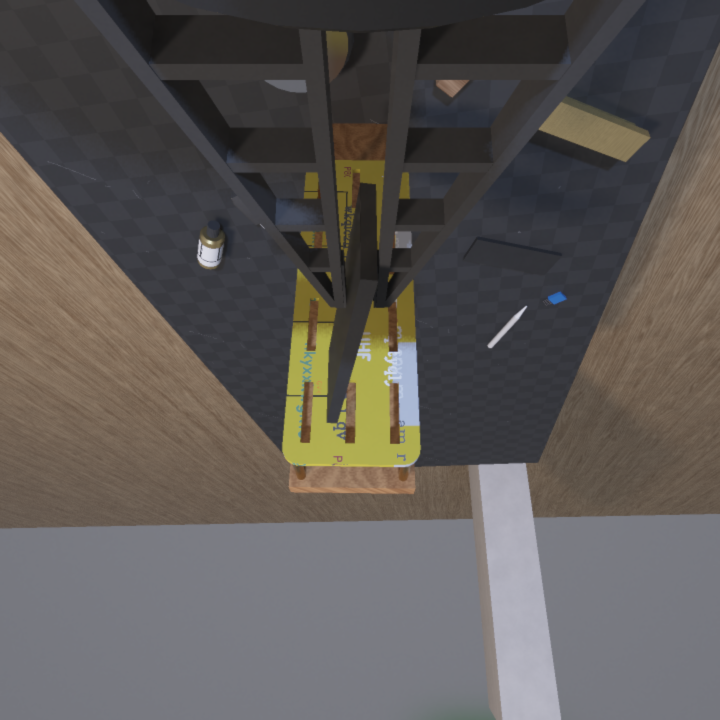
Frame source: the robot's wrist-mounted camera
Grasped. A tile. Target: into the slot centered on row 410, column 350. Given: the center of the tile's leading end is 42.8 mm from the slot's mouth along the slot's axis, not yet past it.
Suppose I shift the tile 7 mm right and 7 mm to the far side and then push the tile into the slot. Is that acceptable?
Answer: Not yet. Tilt the tile's tail end 8.2° left, pivoting on its leading end. Then make that move, and guide it straight in.

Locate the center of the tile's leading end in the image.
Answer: x=332, y=385

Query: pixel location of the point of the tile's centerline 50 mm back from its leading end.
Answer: x=347, y=320

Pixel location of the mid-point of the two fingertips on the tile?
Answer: x=360, y=300

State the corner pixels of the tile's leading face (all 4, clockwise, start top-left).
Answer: x=328, y=350, x=338, y=351, x=337, y=423, x=326, y=423

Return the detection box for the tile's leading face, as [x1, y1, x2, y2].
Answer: [326, 350, 338, 423]

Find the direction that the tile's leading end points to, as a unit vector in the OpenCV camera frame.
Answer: [-0.14, 0.47, 0.87]

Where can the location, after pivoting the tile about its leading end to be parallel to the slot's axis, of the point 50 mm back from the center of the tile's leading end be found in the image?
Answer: x=326, y=319

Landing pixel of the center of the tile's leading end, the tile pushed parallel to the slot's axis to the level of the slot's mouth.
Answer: x=336, y=424
